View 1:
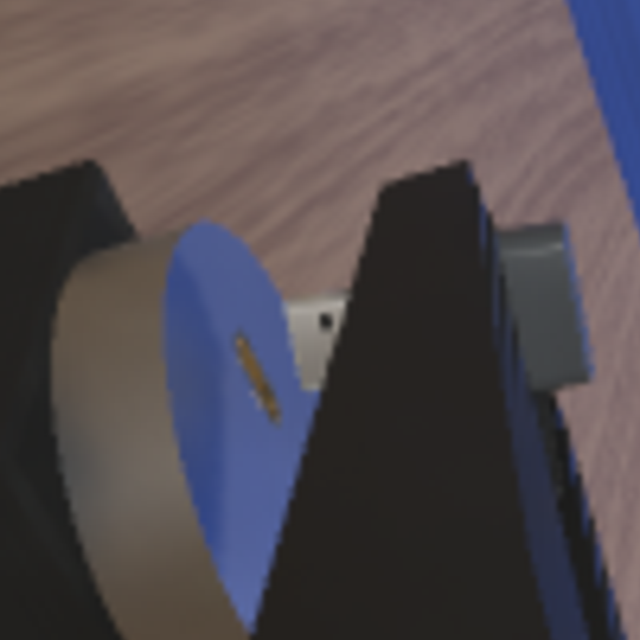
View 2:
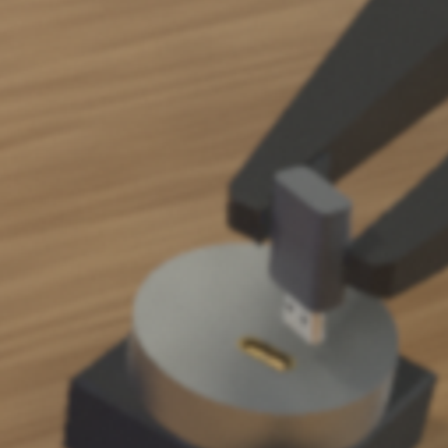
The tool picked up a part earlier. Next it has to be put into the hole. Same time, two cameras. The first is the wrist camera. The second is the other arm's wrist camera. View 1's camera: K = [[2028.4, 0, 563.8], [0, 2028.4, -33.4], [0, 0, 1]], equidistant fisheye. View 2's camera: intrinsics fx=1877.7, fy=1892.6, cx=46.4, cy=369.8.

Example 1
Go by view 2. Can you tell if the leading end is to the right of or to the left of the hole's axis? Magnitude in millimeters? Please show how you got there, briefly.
Leading end at (302, 330), hole at (266, 353)
Gap along the axis ≈ 5.4 mm
Pushed straight in, it lands at (297, 357)
Its miss has a component of 30.9 px to the right
Scale that way ≈ 6.54 px/mm
Offset = 30.9 / 6.54 = 4.7 mm
Answer: 4.7 mm right
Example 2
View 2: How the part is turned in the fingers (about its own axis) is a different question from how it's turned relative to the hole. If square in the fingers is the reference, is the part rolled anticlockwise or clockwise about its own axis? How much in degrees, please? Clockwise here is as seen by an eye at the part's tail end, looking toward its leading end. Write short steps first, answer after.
Across its leading end, its midline runs from (295, 332) to (309, 328)
Square in the fingers, that would run from (298, 333) to (307, 326)
So it's rolled about 23° clockwise
Answer: 23° clockwise
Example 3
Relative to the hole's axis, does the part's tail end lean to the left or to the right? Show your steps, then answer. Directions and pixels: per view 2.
Leading end at (302, 330)
20 mm back along its center line: (311, 215)
If it were straight, that would be at (324, 222)
The difference has a component of 14.3 px to the left
At about 6.93 px/mm, that's 14.3 / 6.93 = 2.1 mm
Its tail end leans asin(2.1 / 20) = 6° that way, so its leading end points to the right
Answer: Left
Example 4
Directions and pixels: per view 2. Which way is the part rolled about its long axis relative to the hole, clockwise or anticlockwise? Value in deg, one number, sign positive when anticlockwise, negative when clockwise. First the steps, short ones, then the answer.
Across its leading end, its midline runs from (295, 332) to (309, 328)
Matched to the hole, that would run from (298, 333) to (307, 326)
So it's rolled about 24° clockwise
Answer: -24
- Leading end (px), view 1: (295, 345)
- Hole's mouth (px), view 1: (257, 378)
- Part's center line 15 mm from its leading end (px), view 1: (468, 318)
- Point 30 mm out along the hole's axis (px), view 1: (586, 287)
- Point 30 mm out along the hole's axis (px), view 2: (296, 192)
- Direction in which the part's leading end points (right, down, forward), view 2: [0.01, 0.82, 0.57]
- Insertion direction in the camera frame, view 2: [-0.07, 0.76, 0.65]
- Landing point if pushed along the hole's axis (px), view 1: (236, 361)
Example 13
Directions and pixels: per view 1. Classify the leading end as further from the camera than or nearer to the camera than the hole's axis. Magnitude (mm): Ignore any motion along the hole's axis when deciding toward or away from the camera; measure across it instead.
4.3 mm nearer
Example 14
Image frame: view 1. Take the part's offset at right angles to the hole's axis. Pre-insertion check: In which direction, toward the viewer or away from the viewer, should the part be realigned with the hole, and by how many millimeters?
Away from the viewer, 4.3 mm
